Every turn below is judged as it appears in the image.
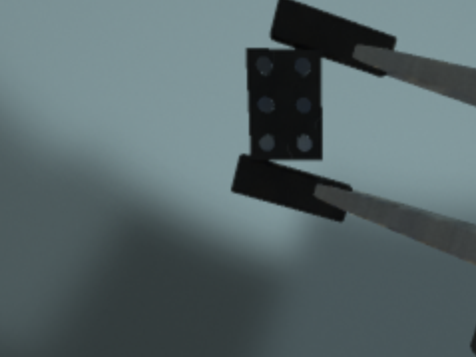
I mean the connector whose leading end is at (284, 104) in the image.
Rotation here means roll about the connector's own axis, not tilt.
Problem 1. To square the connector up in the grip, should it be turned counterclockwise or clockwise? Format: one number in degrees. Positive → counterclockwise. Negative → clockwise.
-17
